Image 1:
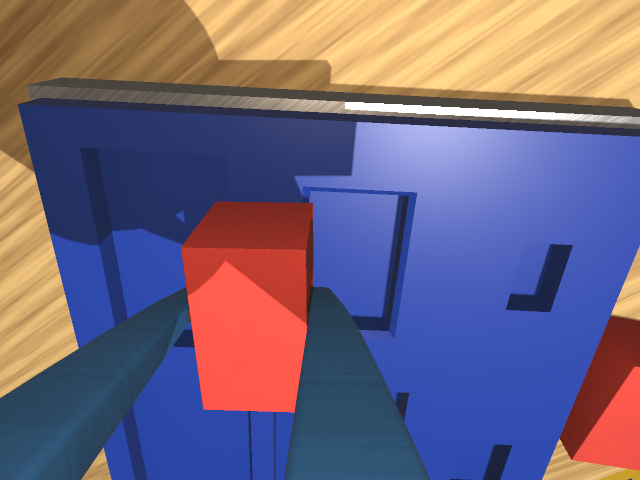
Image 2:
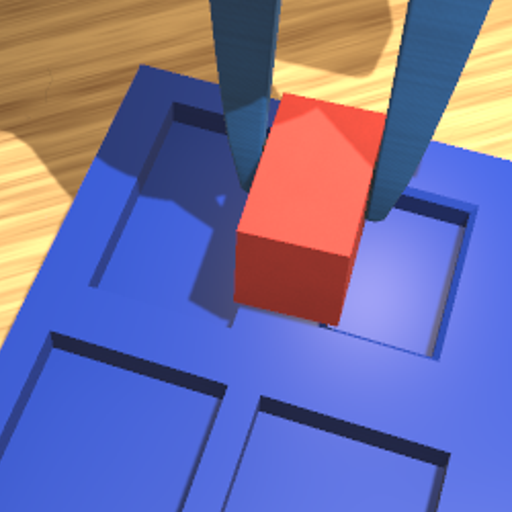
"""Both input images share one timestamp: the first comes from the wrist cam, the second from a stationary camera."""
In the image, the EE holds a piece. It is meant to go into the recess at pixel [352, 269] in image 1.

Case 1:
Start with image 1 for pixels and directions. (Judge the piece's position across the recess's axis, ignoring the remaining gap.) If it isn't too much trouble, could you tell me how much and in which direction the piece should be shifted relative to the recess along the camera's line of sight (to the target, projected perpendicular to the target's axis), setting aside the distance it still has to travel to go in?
4.0 mm toward the camera
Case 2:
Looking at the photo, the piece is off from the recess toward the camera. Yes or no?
No
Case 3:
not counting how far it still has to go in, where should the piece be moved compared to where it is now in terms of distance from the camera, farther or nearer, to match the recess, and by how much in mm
nearer, 4.0 mm
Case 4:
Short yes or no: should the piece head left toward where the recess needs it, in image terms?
No
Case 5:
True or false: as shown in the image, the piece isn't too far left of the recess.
False
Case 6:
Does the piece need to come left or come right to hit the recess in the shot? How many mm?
Right, 28.5 mm
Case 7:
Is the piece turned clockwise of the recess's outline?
No.
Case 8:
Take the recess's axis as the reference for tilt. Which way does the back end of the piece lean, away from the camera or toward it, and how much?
Toward the camera, 2 degrees.
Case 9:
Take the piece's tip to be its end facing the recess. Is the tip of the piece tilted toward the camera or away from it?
away
